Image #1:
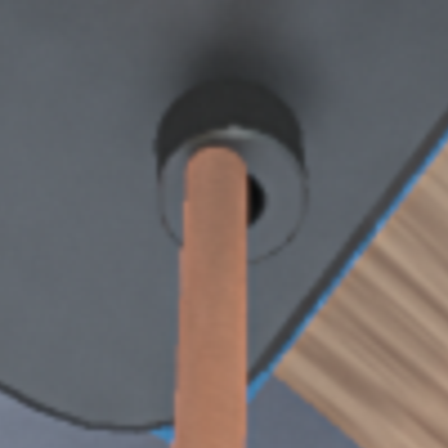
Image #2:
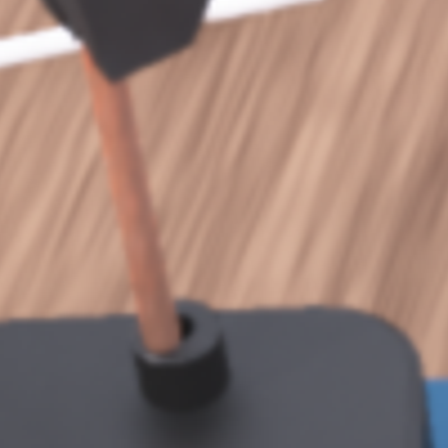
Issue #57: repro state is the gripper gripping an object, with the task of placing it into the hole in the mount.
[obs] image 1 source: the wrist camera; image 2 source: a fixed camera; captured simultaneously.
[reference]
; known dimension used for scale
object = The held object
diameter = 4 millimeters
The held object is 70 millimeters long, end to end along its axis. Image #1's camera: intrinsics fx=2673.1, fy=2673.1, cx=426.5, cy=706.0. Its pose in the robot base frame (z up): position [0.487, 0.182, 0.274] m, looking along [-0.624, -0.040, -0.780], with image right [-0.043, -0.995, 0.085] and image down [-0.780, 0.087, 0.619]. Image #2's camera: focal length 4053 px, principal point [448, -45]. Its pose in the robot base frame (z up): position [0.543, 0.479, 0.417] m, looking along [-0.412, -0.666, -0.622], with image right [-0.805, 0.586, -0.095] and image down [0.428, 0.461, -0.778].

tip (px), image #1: [216, 175]
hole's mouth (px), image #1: [232, 200]
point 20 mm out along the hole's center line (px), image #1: [242, 355]
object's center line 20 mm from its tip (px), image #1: [212, 321]
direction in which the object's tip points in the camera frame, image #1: [-0.05, -0.60, 0.80]
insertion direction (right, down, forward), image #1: [-0.09, -0.62, 0.78]
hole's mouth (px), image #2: [175, 328]
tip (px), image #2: [162, 339]
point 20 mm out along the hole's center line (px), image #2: [149, 192]
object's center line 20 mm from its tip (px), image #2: [134, 208]
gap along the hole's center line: 0.5 mm
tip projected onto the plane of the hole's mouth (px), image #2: [162, 342]
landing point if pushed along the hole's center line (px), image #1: [216, 171]
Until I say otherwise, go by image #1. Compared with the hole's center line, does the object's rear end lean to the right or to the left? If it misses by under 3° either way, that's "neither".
neither
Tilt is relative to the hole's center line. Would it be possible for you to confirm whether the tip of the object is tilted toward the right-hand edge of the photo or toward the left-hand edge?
It is tilted toward the right-hand edge.
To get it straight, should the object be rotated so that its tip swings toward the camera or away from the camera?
Toward the camera
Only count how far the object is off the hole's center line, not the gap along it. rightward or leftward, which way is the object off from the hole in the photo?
leftward
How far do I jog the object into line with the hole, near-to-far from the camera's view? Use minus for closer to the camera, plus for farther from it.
+2.2 mm
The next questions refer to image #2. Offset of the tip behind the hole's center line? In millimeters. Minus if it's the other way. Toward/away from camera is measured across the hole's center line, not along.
-1.8
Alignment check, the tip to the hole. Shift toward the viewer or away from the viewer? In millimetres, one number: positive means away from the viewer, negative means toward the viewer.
1.8
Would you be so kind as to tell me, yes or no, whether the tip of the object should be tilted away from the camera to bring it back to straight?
No
